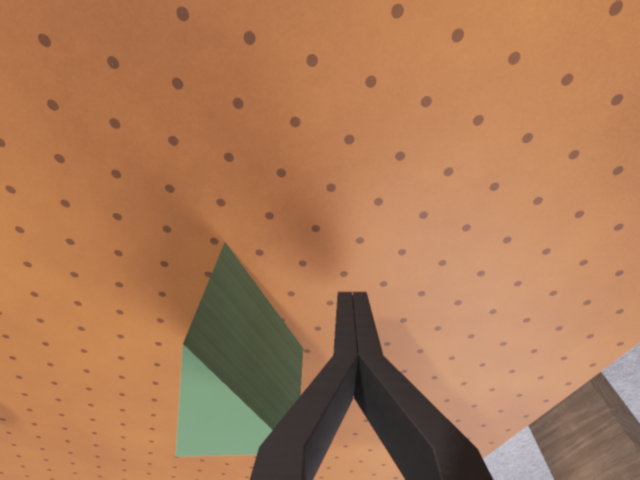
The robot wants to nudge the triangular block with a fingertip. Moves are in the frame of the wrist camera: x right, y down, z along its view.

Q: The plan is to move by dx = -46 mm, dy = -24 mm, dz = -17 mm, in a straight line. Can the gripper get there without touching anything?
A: No

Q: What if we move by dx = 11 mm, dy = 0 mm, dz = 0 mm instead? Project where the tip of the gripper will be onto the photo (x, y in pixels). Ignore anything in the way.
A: (381, 314)
